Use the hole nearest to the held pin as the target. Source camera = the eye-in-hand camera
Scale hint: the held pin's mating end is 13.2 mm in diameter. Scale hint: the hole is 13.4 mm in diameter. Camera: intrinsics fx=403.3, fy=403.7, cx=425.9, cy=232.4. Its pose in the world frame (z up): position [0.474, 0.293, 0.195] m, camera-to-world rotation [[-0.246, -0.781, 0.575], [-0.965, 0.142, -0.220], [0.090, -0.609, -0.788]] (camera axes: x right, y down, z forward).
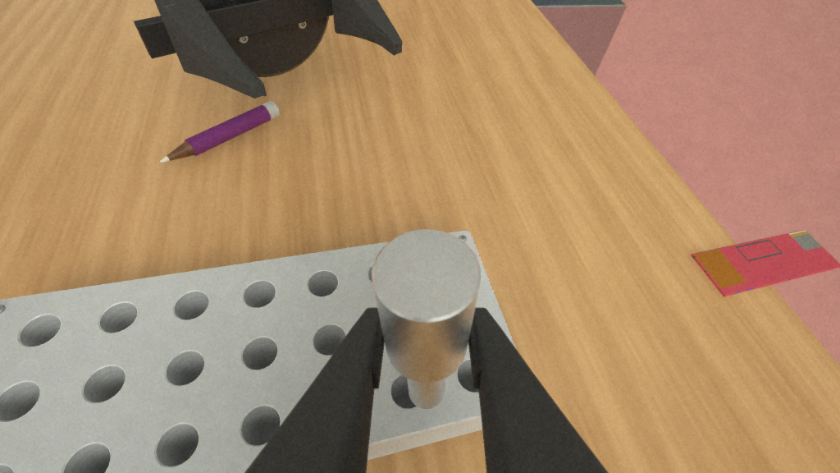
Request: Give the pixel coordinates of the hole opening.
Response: [408, 390]
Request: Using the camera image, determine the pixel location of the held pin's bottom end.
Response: [426, 390]
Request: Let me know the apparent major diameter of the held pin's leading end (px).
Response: 32 px
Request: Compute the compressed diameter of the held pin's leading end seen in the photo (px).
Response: 31 px
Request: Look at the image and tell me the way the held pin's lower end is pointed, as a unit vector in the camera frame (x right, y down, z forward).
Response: [0.00, 0.61, 0.79]
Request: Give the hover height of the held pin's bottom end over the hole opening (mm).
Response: 11.3 mm
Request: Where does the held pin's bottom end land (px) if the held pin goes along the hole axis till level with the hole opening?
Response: [423, 399]
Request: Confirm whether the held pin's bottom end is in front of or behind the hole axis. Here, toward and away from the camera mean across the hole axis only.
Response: In front
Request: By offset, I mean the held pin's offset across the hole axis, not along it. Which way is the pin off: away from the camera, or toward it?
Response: toward
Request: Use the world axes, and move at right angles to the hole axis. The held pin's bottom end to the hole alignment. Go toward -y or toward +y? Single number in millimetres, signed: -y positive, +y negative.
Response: -5.2
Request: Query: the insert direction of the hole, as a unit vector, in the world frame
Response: [0.00, 0.00, -1.00]
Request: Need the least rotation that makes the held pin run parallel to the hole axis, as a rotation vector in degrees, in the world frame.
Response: [5, -1, 0]
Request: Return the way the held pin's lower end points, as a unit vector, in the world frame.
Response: [-0.02, -0.09, -1.00]
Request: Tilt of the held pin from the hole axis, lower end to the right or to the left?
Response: Right
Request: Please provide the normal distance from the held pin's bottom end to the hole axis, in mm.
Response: 7.0 mm
